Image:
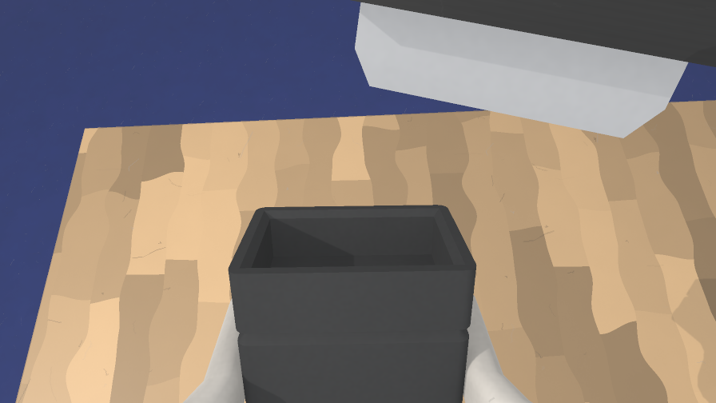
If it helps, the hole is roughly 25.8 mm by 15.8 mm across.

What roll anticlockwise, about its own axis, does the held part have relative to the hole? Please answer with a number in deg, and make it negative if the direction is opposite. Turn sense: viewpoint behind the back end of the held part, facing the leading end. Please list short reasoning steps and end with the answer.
Across its leading end, its midline runs from [382, 69] to [604, 114]
Matched to the hole, that would run from [380, 75] to [595, 105]
So it's rolled about 13° clockwise
So: -13
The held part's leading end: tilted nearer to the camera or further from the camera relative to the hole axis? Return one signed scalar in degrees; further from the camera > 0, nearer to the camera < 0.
+7
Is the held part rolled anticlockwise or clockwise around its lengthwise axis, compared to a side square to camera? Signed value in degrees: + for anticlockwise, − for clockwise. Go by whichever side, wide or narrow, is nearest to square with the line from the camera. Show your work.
Across its leading end, its midline runs from [382, 69] to [604, 114]
Square to the camera, that would run from [384, 67] to [606, 117]
So it's rolled about 5° anticlockwise
So: +5
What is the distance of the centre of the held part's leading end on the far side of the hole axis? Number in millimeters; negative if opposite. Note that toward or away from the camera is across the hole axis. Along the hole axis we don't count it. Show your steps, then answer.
Leading end at [490, 91], hole at [352, 234]
Gap along the axis ≈ 21.5 mm
Pushed straight in, it lands at [471, 277]
Its miss has a component of 36.7 px nearer to the camera
Scale that way ≈ 3.72 px/mm
Offset = 36.7 / 3.72 = 9.9 mm
So: -9.9
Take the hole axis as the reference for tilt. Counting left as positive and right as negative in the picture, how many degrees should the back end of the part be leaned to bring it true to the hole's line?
9°
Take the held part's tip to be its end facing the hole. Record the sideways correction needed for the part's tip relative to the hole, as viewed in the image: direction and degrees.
Right, 9°
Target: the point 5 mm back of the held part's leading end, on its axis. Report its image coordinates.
[505, 39]
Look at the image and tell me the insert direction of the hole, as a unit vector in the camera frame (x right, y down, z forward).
[0.01, 0.92, 0.38]
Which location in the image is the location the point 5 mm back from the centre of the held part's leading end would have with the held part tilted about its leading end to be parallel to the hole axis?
[495, 38]
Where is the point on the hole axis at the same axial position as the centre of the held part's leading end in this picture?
[350, 77]
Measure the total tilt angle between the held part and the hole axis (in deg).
12°
